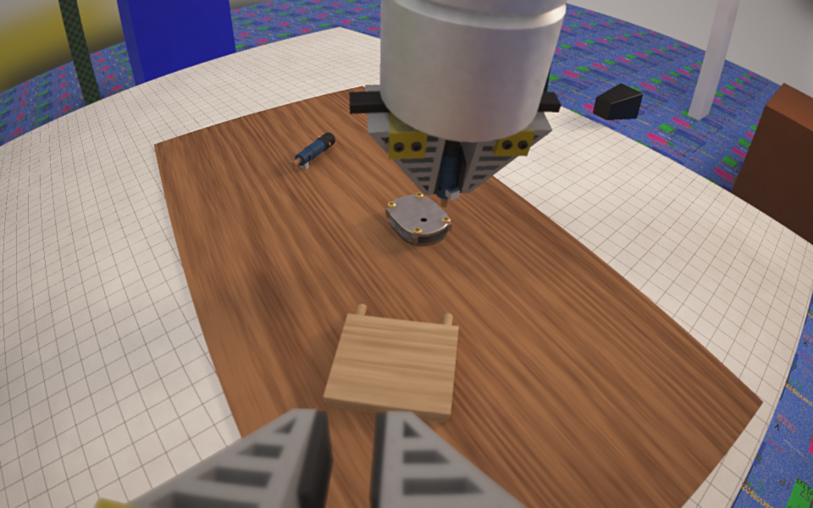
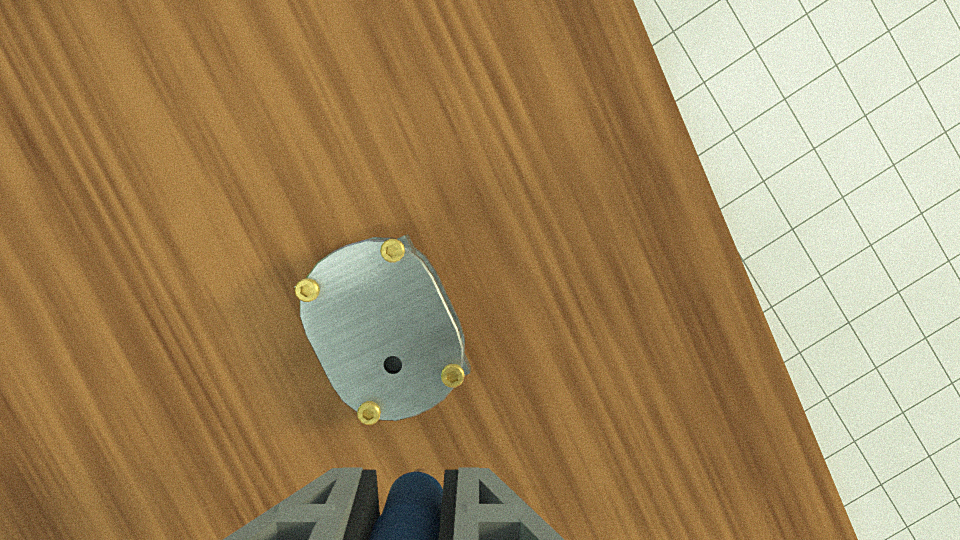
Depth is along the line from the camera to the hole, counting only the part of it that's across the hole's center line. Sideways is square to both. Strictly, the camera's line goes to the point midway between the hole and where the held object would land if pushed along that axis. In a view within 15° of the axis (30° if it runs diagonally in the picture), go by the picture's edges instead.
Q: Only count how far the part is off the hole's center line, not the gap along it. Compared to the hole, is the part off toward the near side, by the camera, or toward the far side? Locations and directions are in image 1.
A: Toward the near side, 14.1 mm.
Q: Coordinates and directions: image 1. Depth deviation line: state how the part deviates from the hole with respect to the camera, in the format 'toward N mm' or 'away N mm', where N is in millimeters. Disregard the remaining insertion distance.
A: toward 14.1 mm
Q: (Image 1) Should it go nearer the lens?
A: No
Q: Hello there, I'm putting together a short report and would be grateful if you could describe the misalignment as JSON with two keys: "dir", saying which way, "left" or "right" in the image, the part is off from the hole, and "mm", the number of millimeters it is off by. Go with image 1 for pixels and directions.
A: {"dir": "right", "mm": 11.8}
